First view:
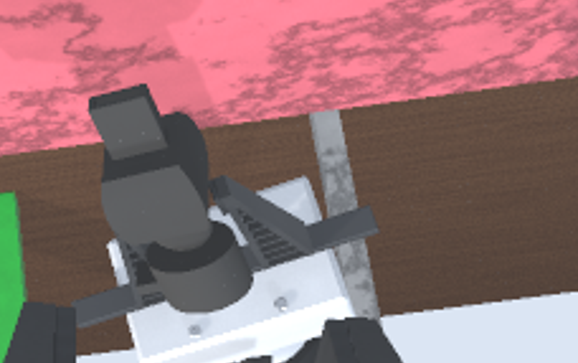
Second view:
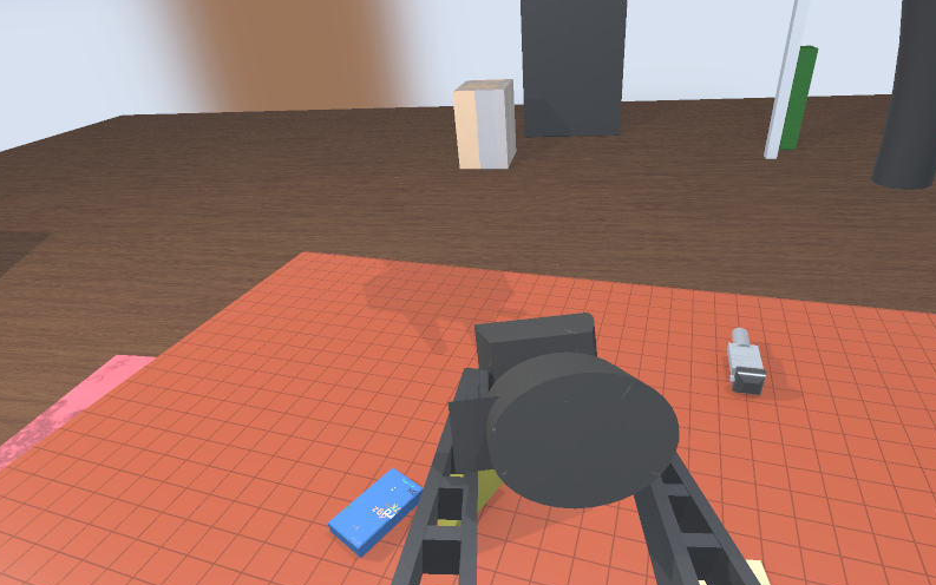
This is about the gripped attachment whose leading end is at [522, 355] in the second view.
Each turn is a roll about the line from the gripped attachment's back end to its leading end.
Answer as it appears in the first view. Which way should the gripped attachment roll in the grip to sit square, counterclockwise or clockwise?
Counterclockwise
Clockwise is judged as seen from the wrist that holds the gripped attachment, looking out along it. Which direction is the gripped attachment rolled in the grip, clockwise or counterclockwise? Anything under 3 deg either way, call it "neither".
Counterclockwise
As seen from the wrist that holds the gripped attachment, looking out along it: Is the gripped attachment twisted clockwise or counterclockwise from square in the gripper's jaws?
Counterclockwise
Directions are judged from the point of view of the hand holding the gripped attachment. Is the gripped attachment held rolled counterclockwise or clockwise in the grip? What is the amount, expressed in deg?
Counterclockwise, 9.2 deg
